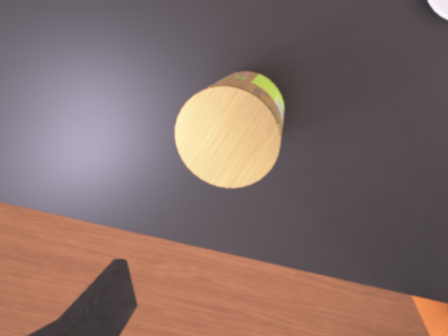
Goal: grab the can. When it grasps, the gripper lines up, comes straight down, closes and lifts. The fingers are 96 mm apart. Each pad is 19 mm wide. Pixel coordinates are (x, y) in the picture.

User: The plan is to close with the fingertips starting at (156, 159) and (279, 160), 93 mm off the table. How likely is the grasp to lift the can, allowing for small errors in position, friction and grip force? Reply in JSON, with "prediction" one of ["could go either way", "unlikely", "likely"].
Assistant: {"prediction": "could go either way"}
